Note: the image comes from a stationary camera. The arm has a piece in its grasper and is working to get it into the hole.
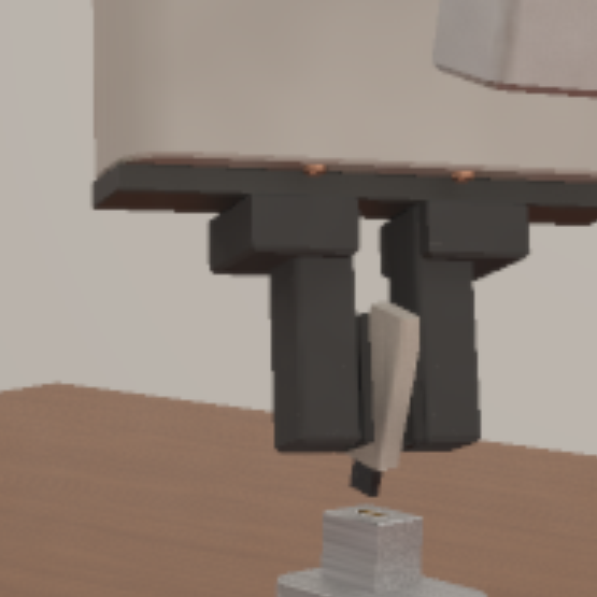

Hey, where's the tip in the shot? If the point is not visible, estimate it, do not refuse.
(363, 491)
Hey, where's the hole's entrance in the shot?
(372, 513)
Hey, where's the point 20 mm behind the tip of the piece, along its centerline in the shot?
(379, 401)
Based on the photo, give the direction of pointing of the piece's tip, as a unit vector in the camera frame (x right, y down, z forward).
[-0.19, 0.97, 0.13]
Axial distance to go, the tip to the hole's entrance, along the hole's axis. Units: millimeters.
3.8 mm
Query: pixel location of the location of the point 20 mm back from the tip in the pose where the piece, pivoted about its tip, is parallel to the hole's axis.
(366, 396)
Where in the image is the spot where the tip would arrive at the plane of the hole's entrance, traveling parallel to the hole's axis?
(362, 509)
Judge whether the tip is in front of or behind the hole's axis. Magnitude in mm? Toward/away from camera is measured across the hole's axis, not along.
Hard to tell from this view: somewhere between 4.0 mm in front and 10.0 mm behind. I'd look again from closer, or from another side.
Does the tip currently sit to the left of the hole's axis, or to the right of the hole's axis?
left
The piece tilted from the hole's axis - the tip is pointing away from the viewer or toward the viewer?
away
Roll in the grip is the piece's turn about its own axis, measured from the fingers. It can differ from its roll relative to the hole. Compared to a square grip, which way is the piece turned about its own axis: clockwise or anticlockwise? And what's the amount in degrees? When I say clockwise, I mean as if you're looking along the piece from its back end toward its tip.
Hard to tell from this view: probably between 7.0° anticlockwise and 45.0° anticlockwise. I'd look again from closer, or from another side.
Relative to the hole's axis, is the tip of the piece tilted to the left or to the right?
left
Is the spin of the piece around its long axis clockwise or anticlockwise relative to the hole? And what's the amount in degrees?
Unclear from this view: somewhere between 19.0° clockwise and 19.0° anticlockwise. I'd look again from closer, or from another side.
